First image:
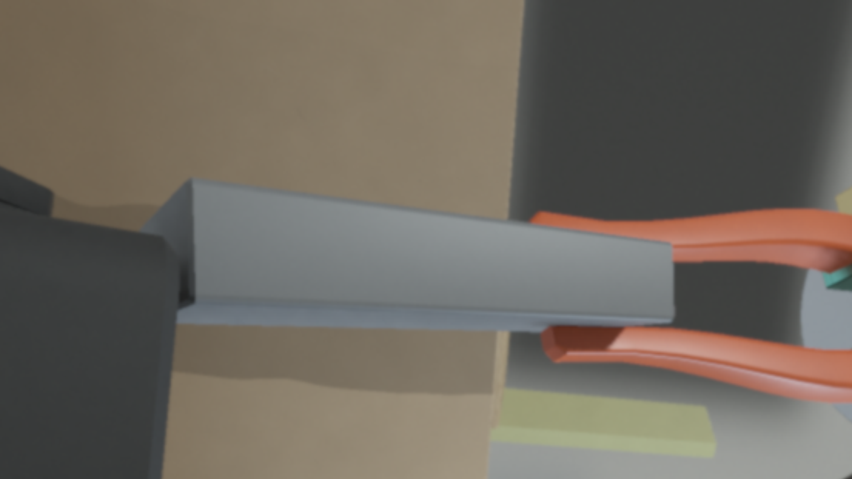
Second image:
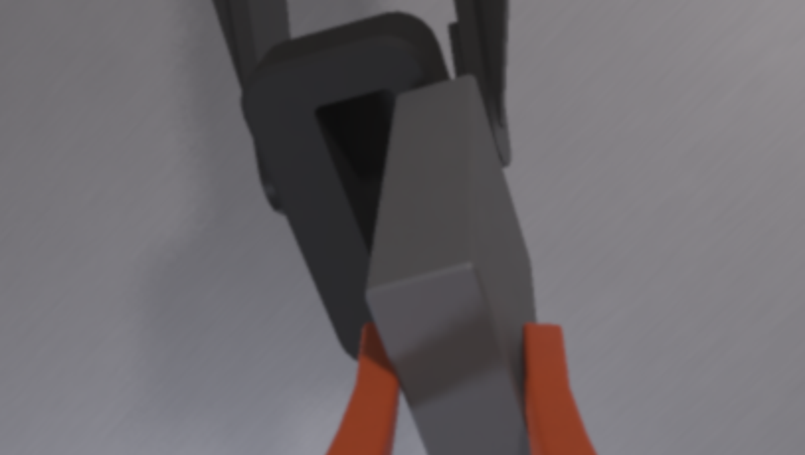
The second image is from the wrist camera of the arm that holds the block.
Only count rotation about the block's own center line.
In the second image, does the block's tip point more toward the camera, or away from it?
Away
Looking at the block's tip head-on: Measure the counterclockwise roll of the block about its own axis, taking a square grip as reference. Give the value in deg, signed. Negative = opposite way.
-17
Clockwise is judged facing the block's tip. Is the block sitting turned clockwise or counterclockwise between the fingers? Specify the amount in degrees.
Clockwise, 17°
